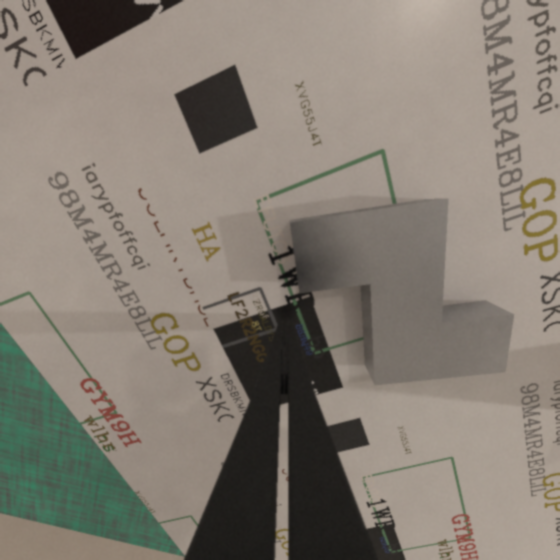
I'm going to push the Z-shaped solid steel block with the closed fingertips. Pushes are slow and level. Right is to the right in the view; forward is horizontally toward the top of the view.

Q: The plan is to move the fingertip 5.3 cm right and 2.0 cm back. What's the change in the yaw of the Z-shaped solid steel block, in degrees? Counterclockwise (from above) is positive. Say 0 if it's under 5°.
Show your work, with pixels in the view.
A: The push goes from (285, 331) to (393, 369).
In the view, it goes mostly right.
The center of mass is at (398, 297).
The push's line passes below the center of mass.
Pushing right, below the center of mass, turns it counterclockwise.
Answer: 15
